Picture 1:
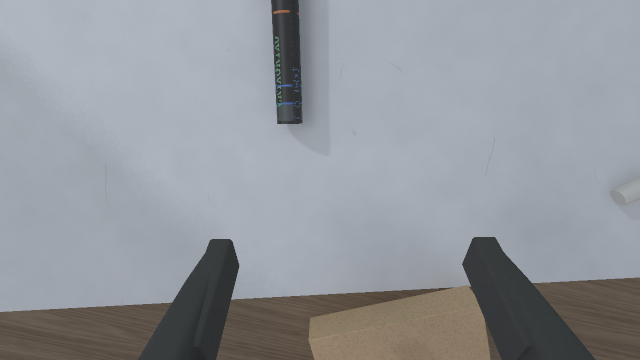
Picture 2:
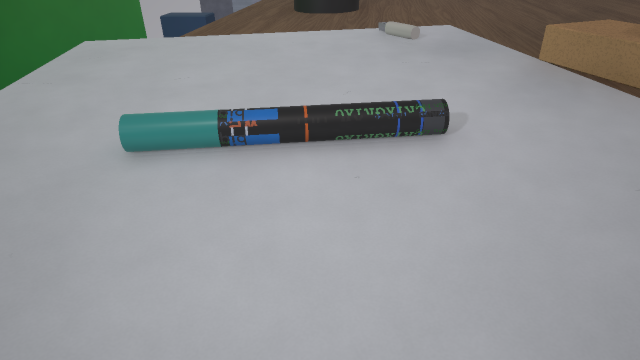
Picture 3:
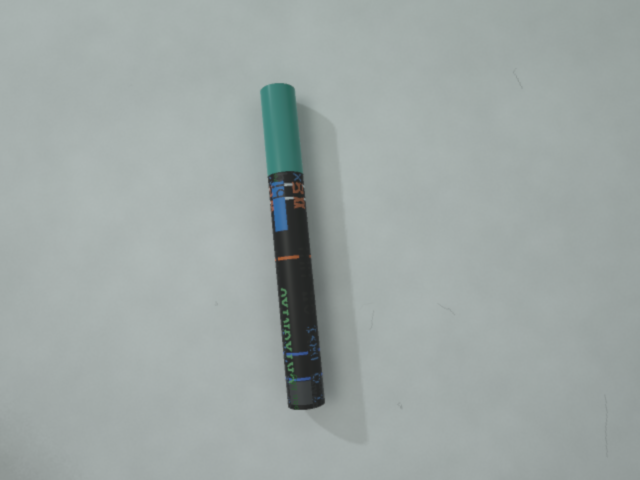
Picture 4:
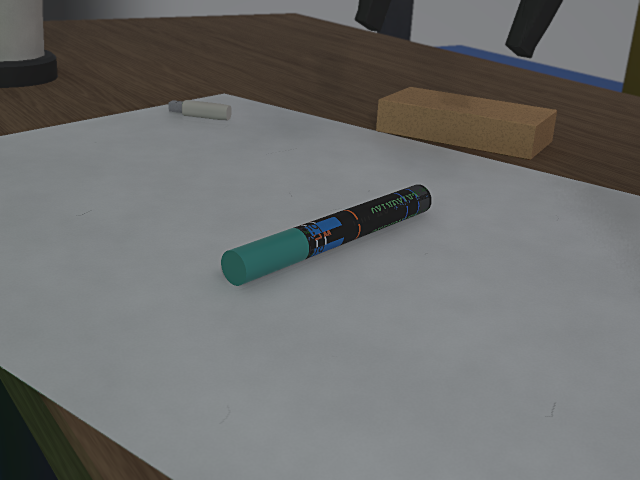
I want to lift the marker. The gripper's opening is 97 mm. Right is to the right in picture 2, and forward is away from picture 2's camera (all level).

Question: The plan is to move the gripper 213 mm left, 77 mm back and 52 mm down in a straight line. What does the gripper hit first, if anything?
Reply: Nothing
